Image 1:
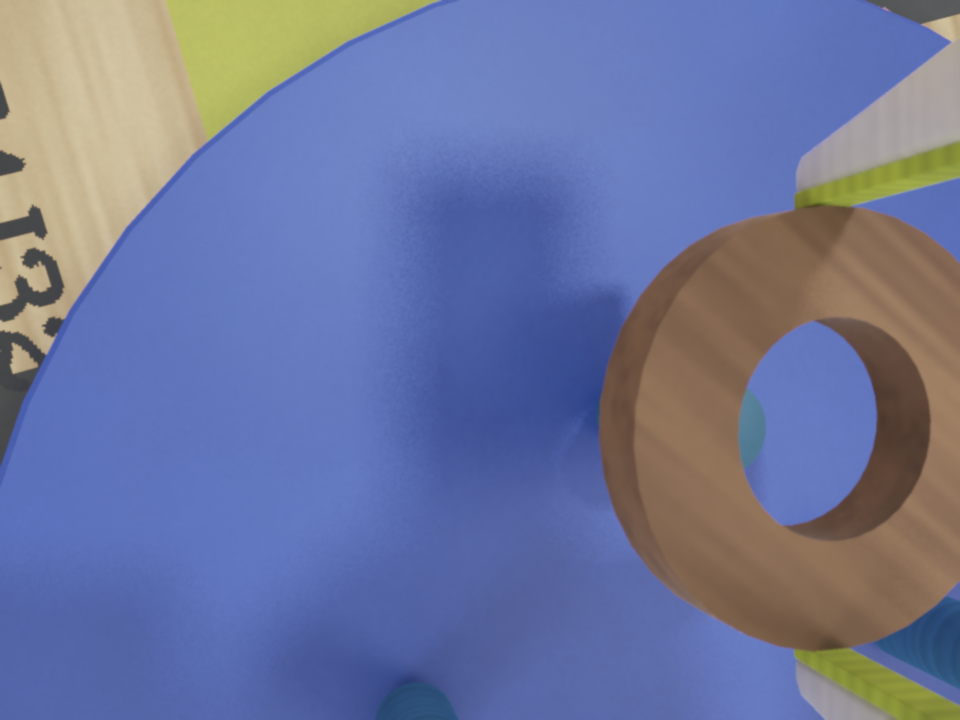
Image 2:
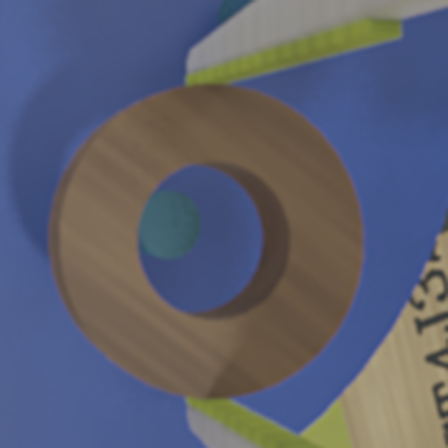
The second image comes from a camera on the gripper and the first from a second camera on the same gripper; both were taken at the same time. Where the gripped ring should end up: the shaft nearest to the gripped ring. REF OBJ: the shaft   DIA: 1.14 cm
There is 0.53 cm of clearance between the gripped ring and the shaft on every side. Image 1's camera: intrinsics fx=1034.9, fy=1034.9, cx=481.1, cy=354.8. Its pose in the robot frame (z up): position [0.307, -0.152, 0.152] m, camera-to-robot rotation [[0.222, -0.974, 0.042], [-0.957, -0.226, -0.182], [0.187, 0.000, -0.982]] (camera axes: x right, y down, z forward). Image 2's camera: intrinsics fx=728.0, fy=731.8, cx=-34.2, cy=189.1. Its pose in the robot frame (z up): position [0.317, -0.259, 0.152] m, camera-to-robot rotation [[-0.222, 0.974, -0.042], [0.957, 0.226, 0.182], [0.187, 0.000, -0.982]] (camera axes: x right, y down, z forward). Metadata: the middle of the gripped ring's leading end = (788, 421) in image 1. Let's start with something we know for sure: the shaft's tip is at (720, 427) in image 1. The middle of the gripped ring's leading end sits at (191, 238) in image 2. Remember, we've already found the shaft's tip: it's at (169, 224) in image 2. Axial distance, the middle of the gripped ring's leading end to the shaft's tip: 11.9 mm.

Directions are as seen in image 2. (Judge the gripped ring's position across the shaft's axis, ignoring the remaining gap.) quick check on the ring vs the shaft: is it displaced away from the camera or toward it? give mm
toward the camera, 2.2 mm

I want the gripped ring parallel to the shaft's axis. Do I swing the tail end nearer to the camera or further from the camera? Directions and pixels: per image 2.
Further

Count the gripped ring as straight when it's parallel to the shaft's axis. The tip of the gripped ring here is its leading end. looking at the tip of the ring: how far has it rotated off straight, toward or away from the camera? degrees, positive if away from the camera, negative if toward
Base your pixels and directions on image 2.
+7°

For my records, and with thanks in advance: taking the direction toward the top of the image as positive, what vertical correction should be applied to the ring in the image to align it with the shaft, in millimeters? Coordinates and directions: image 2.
+1.7 mm

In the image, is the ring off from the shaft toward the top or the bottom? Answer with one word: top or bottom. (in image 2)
bottom
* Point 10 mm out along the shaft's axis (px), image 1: (759, 434)
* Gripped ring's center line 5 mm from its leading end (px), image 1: (817, 426)
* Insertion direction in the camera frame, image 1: [-0.19, 0.00, 0.98]
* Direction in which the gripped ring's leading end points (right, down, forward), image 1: [-0.29, -0.03, 0.96]
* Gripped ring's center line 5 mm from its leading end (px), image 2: (204, 239)
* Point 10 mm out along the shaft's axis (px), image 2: (199, 227)
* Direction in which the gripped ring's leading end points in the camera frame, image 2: [-0.08, 0.03, 1.00]
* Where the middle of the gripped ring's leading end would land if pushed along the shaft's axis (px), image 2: (156, 233)
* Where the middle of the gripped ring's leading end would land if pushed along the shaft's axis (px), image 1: (740, 415)
